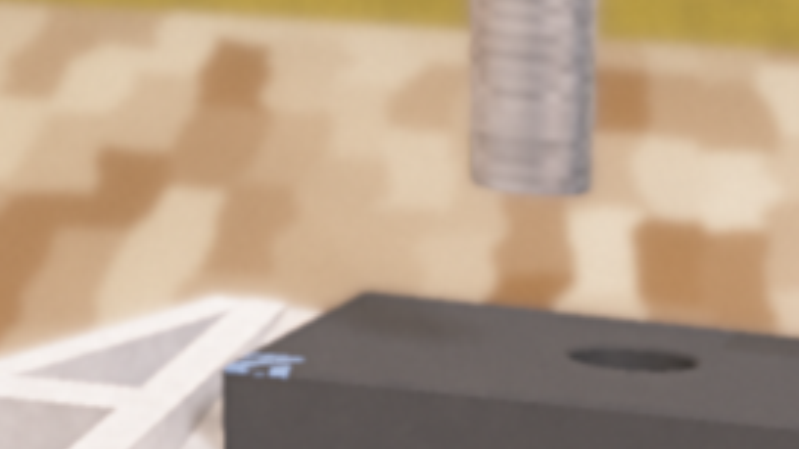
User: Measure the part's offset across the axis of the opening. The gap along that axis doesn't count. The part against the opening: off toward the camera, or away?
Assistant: toward the camera

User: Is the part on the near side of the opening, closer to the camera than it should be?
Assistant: Yes

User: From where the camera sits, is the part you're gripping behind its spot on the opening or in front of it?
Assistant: In front

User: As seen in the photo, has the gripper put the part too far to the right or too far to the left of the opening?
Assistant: It has put it too far to the left.

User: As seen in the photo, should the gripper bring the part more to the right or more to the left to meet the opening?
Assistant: It should bring it more to the right.

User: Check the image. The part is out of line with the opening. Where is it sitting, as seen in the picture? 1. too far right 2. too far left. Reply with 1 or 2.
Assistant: 2
